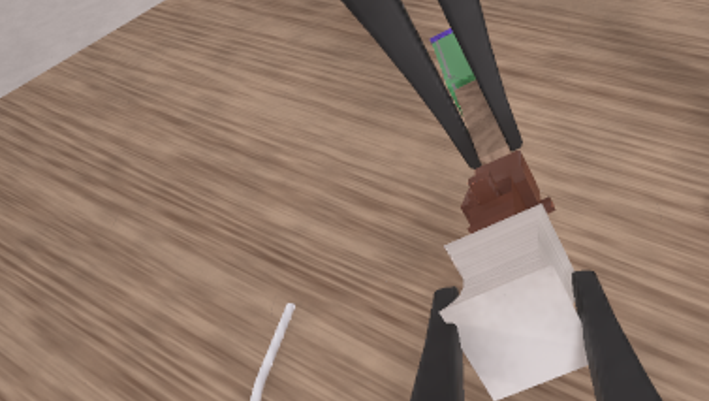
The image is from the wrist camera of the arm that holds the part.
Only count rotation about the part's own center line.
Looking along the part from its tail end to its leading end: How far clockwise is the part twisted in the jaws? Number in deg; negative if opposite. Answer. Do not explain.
-19
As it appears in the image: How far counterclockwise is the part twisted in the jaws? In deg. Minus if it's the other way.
19
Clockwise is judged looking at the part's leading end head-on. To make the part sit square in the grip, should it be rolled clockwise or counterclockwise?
counterclockwise
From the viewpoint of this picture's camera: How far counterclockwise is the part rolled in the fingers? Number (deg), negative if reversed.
19
